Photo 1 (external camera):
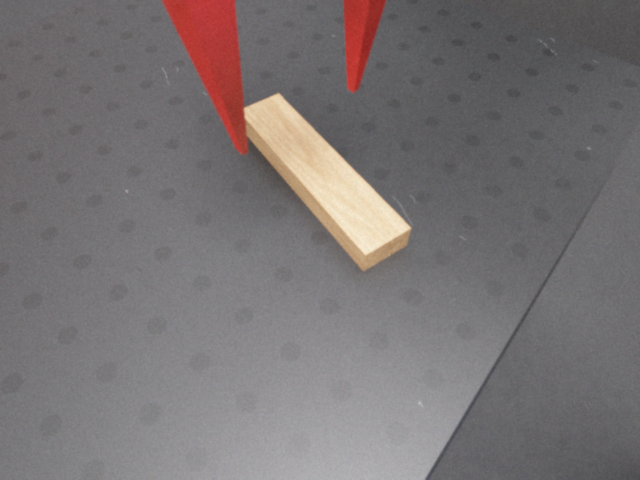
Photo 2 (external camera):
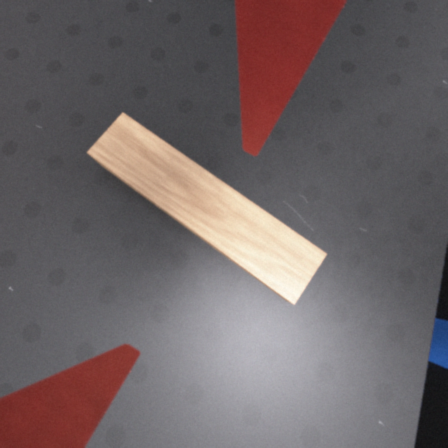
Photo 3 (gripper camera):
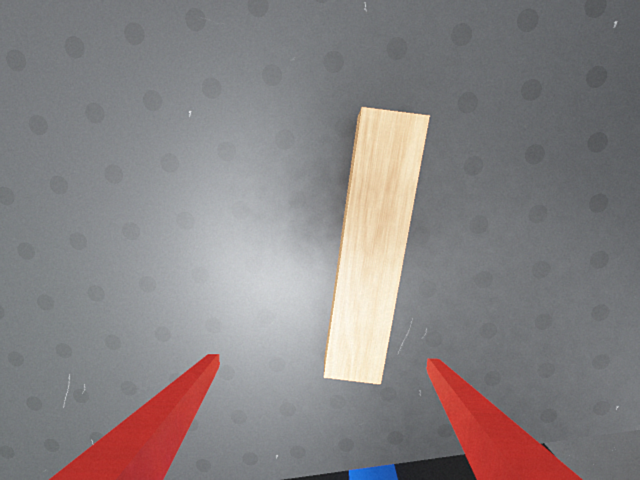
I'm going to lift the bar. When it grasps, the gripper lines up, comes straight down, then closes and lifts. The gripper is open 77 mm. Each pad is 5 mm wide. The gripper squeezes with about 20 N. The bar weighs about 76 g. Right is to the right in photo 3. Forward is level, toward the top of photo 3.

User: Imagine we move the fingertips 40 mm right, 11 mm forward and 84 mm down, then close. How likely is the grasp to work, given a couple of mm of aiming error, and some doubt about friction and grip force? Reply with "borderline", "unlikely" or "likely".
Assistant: likely
